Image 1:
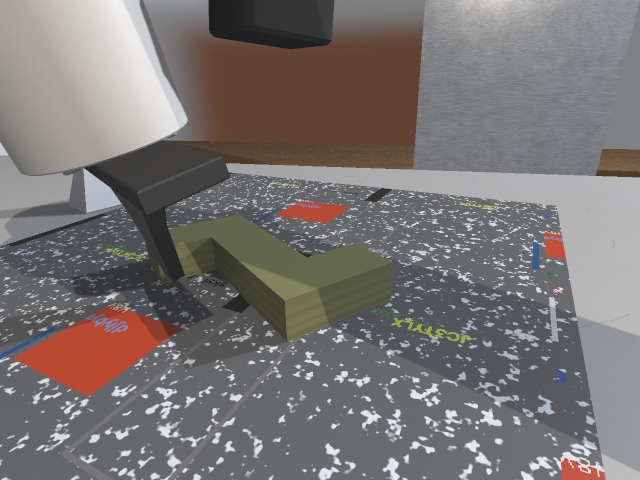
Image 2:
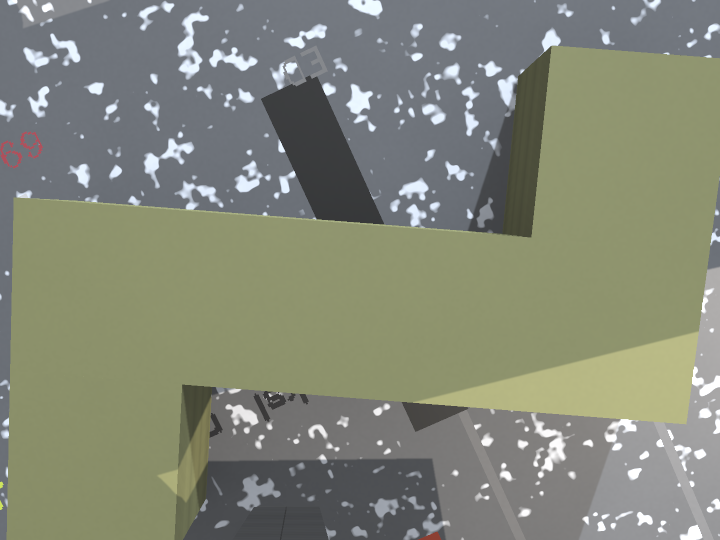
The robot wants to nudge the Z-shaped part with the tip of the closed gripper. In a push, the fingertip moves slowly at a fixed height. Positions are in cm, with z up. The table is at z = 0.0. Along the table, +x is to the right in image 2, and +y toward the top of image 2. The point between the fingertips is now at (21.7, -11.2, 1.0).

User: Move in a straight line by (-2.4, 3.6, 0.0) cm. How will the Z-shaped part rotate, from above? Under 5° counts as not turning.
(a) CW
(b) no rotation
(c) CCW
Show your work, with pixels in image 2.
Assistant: The push goes from (288, 517) to (128, 288).
In image 2, it goes mostly up.
The center of mass is at (355, 303).
The push's line passes left of the center of mass.
Pushing up, left of the center of mass, turns it clockwise.
Answer: a
